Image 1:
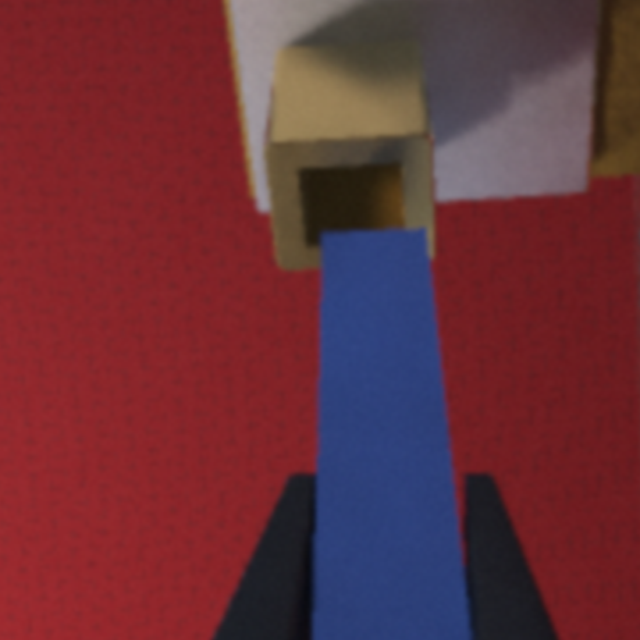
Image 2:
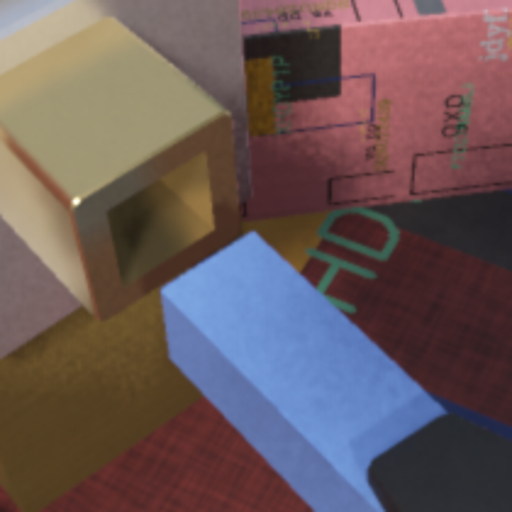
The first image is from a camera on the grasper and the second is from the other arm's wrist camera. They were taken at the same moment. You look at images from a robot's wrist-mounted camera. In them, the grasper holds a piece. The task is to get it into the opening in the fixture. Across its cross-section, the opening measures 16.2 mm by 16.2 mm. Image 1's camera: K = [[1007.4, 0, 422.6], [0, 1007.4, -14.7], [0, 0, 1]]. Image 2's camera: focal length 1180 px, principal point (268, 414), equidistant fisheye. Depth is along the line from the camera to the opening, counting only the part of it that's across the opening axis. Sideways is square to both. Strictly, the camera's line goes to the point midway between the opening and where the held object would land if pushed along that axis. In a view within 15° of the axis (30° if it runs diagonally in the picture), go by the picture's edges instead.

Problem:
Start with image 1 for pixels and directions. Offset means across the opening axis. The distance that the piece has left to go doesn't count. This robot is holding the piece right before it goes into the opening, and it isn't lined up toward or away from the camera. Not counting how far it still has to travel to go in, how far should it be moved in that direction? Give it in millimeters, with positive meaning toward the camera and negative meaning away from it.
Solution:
+1.6 mm

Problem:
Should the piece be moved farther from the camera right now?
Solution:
No

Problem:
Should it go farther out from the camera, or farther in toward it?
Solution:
Farther in toward the camera, 1.6 mm.

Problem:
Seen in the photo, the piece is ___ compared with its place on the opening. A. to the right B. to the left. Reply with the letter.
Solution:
A

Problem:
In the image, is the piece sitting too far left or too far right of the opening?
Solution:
Right
